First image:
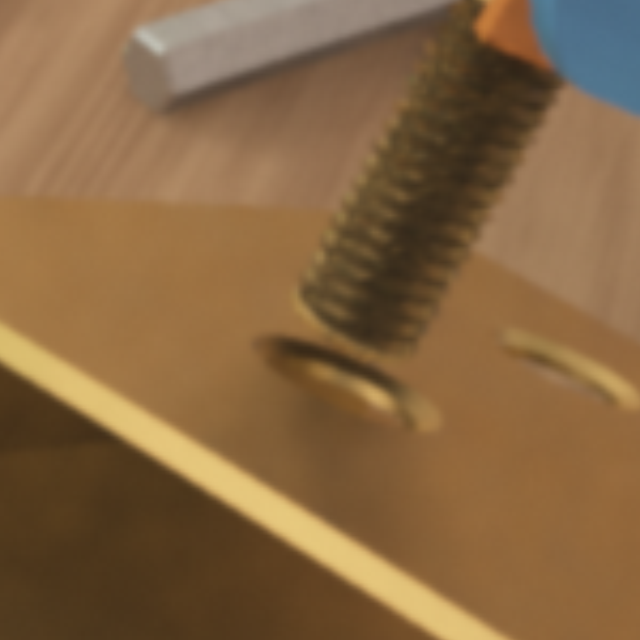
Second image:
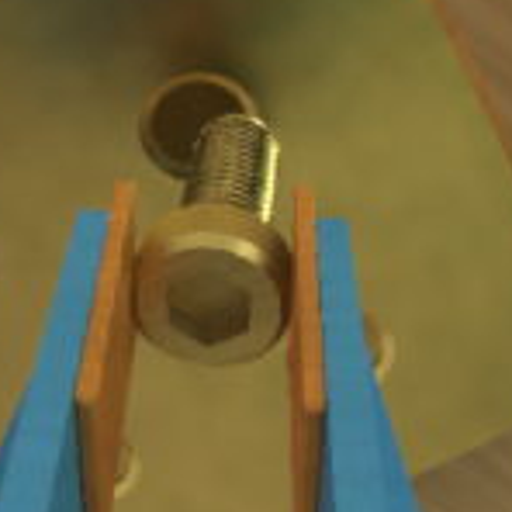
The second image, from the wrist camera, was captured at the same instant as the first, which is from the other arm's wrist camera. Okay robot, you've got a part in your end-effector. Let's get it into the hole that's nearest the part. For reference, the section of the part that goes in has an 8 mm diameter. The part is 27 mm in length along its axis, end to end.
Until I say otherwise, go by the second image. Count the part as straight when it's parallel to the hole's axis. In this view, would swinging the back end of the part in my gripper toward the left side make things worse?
Yes
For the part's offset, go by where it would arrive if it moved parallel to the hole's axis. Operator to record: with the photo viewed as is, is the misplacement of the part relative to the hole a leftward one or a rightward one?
Rightward
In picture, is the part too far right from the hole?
Yes
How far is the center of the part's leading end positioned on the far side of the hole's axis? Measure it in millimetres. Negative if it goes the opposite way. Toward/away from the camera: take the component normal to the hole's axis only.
1.7
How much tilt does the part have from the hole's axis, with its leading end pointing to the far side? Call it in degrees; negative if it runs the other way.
1
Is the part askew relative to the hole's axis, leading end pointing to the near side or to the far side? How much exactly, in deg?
Far side, 1°
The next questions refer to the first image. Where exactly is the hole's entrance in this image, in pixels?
[347, 381]
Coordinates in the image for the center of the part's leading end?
[351, 327]
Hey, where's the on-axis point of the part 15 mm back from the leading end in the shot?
[474, 104]
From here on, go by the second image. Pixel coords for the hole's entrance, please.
[199, 128]
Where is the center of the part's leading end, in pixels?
[238, 150]
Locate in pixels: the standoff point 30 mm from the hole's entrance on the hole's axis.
[214, 304]
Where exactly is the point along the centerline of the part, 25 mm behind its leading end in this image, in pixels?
[211, 294]
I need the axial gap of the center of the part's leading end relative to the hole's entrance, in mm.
2.0 mm
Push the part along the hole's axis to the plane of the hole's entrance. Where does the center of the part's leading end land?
[236, 140]
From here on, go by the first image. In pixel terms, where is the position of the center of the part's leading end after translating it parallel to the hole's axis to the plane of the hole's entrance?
[337, 359]
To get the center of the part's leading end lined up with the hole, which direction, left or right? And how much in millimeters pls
Right, 1.0 mm
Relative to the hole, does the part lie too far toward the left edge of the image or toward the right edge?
It lies too far toward the left edge.
